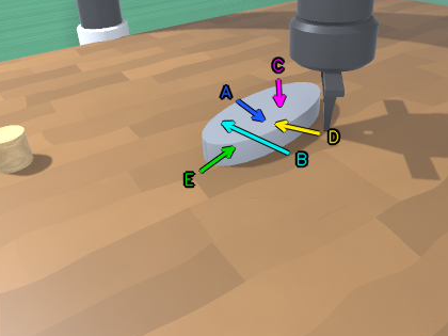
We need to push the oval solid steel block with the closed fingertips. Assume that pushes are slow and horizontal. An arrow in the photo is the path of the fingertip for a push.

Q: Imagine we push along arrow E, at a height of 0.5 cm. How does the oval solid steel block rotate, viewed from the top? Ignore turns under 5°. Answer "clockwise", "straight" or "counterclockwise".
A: straight
